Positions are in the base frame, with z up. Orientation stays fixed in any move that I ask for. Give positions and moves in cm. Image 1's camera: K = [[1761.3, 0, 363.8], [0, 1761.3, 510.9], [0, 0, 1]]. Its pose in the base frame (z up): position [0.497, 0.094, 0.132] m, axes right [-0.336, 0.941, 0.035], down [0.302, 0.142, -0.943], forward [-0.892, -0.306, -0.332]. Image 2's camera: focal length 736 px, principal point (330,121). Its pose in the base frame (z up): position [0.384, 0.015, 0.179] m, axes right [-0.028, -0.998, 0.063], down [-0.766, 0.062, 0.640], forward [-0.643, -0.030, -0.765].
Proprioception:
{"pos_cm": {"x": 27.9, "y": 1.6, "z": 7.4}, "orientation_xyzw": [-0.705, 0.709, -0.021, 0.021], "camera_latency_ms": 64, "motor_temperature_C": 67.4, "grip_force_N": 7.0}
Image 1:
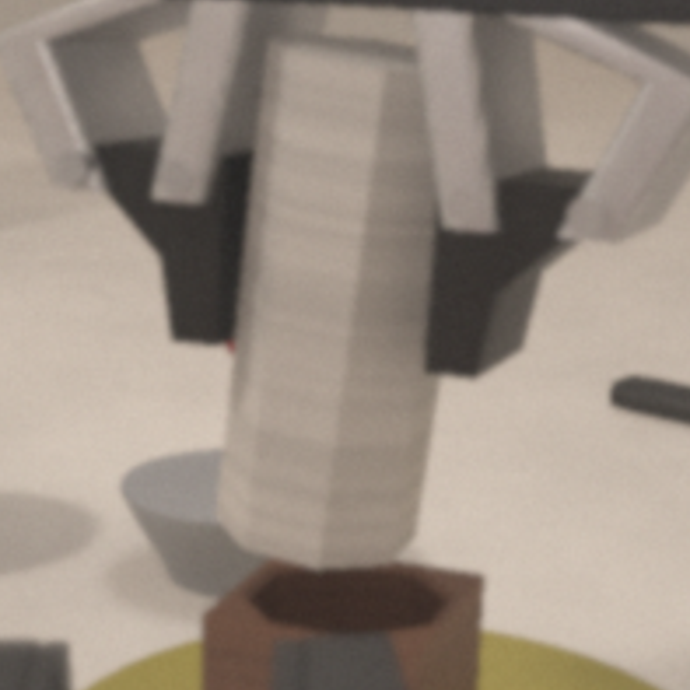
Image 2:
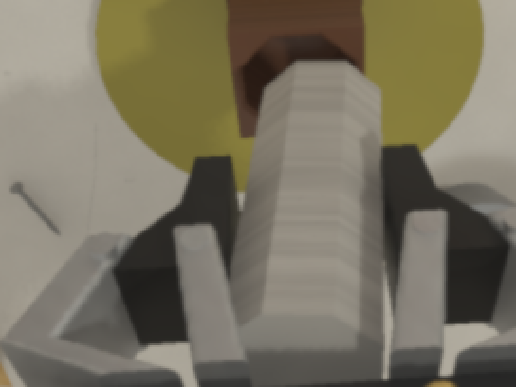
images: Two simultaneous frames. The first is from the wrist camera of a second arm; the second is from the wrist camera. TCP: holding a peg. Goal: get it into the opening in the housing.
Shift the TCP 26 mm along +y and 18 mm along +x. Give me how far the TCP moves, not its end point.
{"x": 1.8, "y": 2.6, "z": 0.0}

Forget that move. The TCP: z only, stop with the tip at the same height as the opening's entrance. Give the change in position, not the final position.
{"x": 0.0, "y": 0.0, "z": -0.9}
